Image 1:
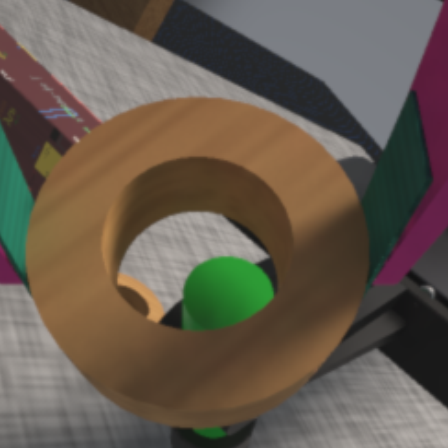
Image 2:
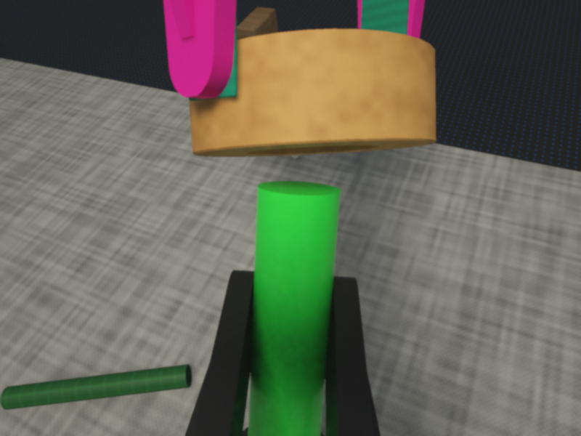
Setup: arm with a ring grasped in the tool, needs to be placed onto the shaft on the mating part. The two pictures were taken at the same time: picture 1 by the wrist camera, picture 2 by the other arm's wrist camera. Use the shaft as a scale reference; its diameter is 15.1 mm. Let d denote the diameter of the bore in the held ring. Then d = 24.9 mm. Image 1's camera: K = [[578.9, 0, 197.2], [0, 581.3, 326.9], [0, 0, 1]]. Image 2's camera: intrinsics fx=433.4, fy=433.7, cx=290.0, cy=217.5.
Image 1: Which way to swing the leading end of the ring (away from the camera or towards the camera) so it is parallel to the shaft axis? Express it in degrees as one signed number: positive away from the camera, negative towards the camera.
-9.3
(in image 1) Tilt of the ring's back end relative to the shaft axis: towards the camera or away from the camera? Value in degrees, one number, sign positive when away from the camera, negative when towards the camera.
-9.3
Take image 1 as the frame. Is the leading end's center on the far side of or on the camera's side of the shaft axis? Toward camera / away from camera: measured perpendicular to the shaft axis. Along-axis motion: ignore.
camera's side
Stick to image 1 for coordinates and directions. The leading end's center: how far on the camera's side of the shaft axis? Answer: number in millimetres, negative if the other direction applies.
2.4
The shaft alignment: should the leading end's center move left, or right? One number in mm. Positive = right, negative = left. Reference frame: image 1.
5.0
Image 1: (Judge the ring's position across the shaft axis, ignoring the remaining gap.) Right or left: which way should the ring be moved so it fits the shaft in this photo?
right
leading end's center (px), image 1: (197, 283)
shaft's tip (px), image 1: (228, 294)
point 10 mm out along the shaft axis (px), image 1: (232, 260)
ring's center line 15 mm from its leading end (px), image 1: (197, 239)
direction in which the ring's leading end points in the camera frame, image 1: [0.00, 0.31, 0.95]
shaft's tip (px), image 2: (299, 187)
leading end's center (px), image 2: (312, 150)
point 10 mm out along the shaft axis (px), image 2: (302, 131)
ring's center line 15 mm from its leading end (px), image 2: (309, 68)
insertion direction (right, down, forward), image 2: [-0.06, 0.97, 0.23]
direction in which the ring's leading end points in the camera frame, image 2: [0.05, 0.99, 0.11]
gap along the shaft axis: 6.5 mm
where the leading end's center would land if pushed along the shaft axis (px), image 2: (310, 183)
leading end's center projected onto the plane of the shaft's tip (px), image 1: (196, 304)
